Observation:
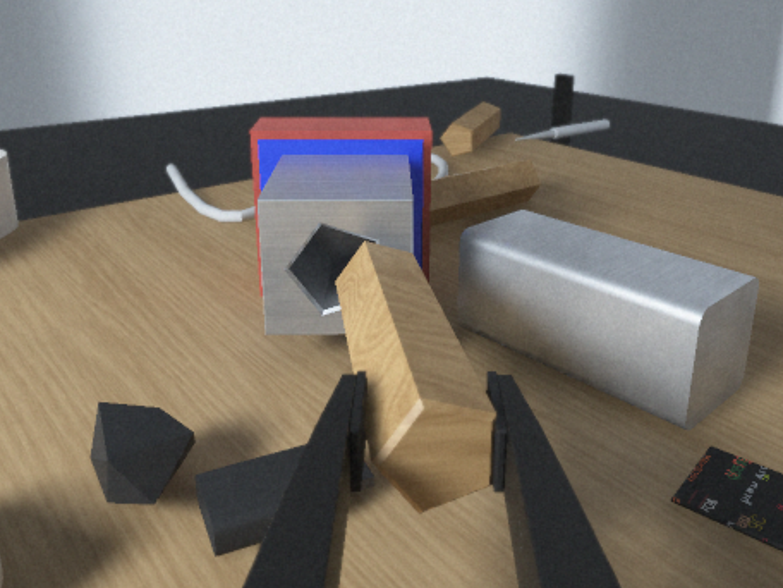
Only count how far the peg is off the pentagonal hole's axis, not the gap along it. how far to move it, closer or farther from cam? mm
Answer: farther, 1.9 mm
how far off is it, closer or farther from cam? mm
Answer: closer, 1.9 mm
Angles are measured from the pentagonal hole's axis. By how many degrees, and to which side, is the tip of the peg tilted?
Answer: 7.6° to the left
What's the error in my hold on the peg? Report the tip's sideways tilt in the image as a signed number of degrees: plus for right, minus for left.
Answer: -7.6°
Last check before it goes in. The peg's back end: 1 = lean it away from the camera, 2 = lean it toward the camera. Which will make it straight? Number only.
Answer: 1
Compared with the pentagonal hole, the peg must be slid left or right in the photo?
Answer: Left
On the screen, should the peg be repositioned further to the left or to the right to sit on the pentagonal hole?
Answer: It should be repositioned further to the left.
